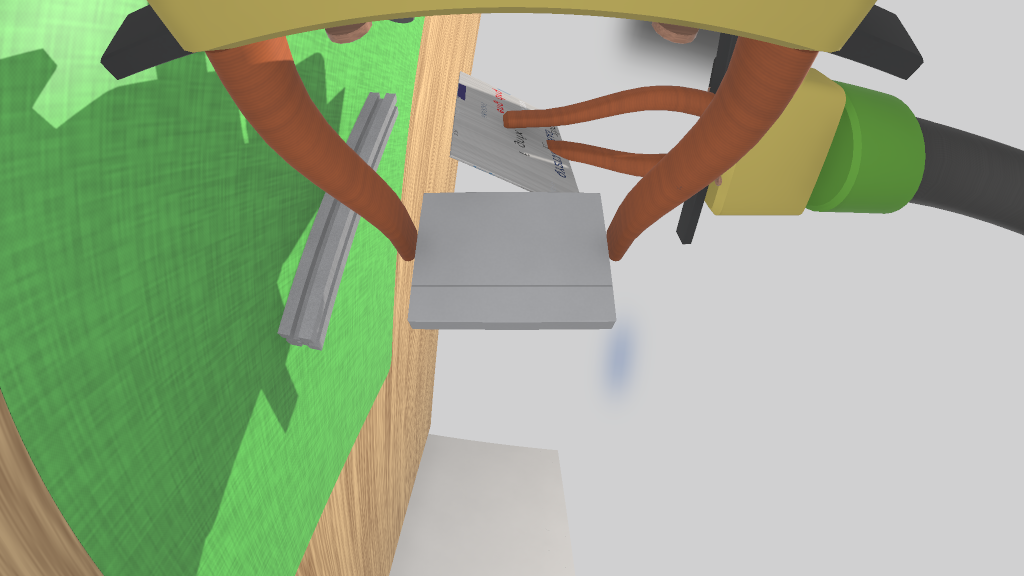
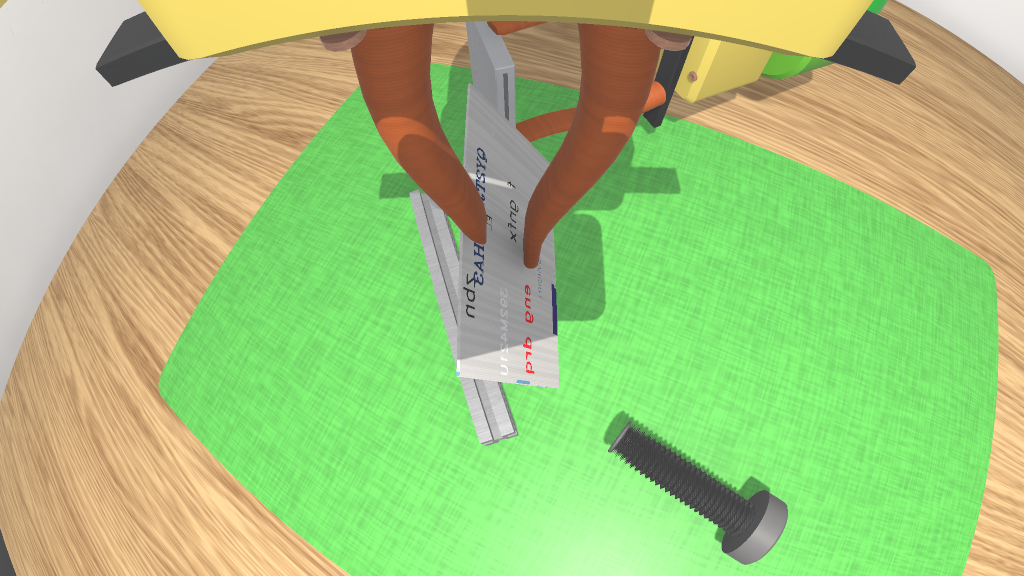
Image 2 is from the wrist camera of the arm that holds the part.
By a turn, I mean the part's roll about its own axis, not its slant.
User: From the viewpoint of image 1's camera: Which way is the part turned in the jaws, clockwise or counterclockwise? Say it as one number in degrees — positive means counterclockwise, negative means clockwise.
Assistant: -31
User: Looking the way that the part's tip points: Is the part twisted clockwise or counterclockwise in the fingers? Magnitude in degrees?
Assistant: counterclockwise, 31°
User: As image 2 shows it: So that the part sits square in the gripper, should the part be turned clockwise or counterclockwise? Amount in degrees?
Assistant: clockwise, 31°
